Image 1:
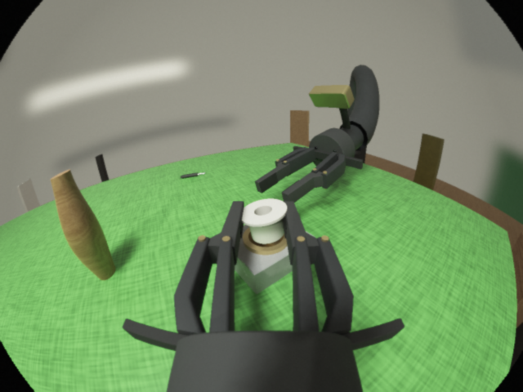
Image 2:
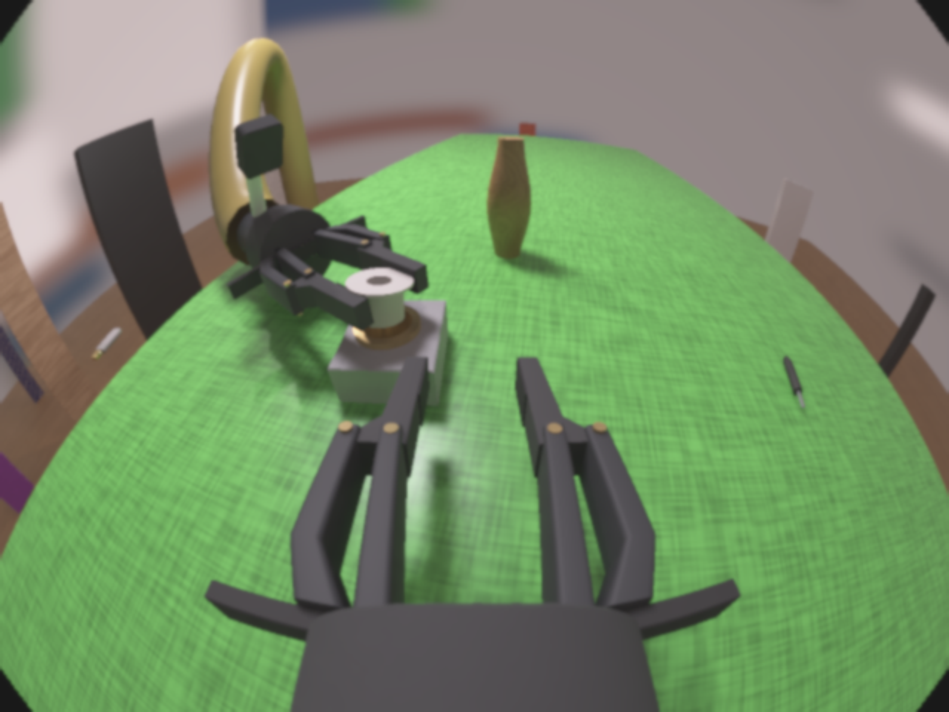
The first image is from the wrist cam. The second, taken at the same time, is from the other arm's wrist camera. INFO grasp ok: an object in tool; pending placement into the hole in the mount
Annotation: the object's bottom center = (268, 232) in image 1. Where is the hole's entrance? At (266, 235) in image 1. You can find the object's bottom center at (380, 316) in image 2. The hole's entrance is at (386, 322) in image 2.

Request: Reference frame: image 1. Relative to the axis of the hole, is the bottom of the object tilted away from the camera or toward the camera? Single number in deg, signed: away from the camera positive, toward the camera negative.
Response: -0.2
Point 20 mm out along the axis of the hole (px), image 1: (265, 215)
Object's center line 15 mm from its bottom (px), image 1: (264, 218)
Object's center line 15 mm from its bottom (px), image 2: (379, 292)
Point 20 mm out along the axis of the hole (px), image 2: (381, 293)
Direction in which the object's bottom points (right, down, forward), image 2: [-0.09, 0.82, 0.56]
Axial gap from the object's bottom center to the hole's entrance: 4.6 mm
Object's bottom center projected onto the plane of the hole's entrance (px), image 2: (381, 322)
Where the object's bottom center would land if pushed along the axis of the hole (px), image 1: (268, 237)
